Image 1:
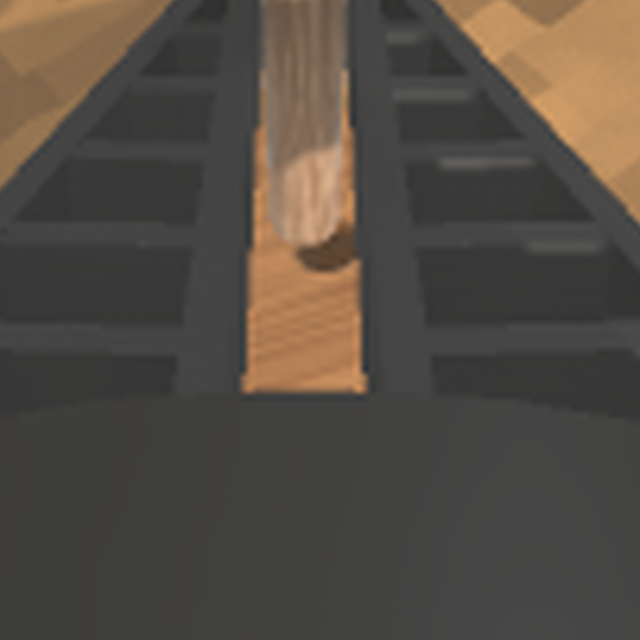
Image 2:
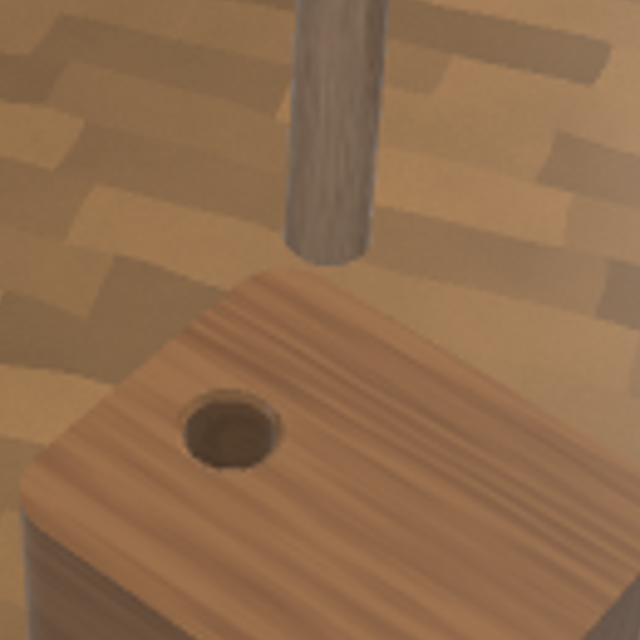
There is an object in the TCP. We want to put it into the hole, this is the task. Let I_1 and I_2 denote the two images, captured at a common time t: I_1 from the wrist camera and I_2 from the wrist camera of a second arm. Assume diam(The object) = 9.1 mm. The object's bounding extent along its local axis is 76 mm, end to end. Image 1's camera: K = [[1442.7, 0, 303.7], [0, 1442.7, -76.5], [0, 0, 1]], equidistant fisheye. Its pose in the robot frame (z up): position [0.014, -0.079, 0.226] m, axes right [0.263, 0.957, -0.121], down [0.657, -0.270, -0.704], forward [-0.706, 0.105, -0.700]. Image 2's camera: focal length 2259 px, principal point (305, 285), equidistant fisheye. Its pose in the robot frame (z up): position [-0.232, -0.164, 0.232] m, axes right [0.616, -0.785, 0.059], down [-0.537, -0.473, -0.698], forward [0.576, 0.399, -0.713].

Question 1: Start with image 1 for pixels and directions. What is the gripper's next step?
Tilt the object's tail end 6.1 degrees to the left and 5.4 degrees further from the camera, pivoting on its tip. Shift the object 2.4 mm to the right and 10.8 mm further from the camera. Then slide it straight in.
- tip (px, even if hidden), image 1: (304, 219)
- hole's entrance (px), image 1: (326, 239)
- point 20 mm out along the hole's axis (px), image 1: (310, 162)
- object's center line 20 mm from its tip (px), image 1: (304, 138)
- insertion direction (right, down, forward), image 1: [0.12, 0.70, 0.70]
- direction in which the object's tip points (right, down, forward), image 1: [0.00, 0.65, 0.76]
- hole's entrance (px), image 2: (229, 429)
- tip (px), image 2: (326, 246)
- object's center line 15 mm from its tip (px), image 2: (334, 126)
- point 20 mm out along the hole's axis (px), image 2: (236, 303)
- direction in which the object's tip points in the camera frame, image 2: [-0.05, 0.79, 0.61]
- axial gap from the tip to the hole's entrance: 22.7 mm
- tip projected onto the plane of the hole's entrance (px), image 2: (313, 391)
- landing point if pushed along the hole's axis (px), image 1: (323, 303)
